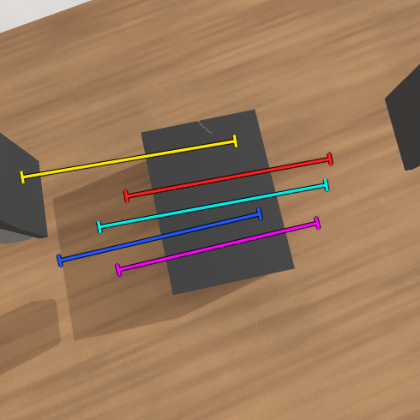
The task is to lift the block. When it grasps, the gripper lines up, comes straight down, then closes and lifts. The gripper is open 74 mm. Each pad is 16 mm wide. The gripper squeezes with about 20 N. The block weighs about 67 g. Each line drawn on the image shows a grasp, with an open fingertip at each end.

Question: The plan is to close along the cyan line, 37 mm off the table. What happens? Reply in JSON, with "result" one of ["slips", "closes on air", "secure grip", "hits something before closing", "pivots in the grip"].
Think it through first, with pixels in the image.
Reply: Open fingertips: [99, 227] and [326, 184]
Way in: clear.
Between the pads: nothing. They close 2 mm short of it.
Answer: {"result": "closes on air"}
